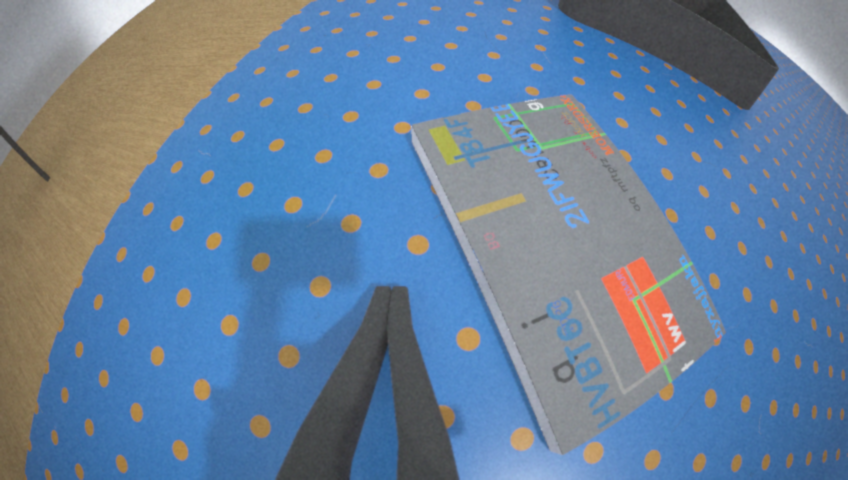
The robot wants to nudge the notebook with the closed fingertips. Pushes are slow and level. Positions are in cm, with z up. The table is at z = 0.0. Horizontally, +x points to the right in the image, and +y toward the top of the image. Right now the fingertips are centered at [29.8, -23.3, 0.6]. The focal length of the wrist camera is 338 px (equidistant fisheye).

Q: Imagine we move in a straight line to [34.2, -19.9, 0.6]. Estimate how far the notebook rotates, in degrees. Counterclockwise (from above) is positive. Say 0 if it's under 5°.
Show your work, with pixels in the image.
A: The push goes from [392, 299] to [506, 217].
In the image, it goes mostly right.
The center of mass is at [576, 232].
The push's line passes above the center of mass.
Pushing right, above the center of mass, turns it clockwise.
Answer: -13

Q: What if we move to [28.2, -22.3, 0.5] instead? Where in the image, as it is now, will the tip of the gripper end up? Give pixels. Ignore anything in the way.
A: [351, 274]
